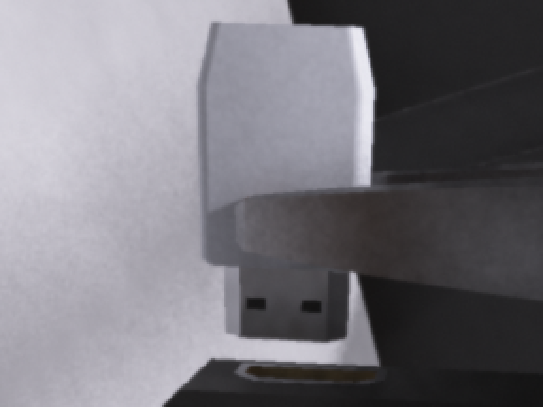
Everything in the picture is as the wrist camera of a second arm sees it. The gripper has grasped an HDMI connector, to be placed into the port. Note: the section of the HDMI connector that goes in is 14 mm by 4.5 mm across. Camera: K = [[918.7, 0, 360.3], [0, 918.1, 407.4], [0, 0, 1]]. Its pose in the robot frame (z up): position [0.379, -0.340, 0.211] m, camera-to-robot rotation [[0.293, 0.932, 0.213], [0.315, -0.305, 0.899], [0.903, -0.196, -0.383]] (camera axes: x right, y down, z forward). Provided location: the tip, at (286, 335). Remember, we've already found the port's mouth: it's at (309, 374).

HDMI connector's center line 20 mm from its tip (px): (287, 157)
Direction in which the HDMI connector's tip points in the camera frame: [-0.04, 0.92, 0.38]
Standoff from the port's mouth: 3 mm
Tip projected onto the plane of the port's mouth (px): (286, 358)

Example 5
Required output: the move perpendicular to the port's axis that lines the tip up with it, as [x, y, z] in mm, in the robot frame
[1.5, -5.4, 4.8]

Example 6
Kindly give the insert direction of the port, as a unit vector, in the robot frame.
[0.95, -0.02, -0.32]

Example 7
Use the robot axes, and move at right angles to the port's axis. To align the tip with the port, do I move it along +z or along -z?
+z

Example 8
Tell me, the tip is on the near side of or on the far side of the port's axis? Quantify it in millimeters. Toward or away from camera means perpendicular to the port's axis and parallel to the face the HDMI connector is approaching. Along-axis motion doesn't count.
Far side, 7 mm

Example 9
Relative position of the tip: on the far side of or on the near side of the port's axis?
Far side

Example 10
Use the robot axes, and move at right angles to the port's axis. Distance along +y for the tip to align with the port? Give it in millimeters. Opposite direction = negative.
-5

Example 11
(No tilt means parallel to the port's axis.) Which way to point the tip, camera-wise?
Toward the camera.

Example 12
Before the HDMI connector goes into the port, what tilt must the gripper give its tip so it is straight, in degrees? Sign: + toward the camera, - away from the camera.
+5°
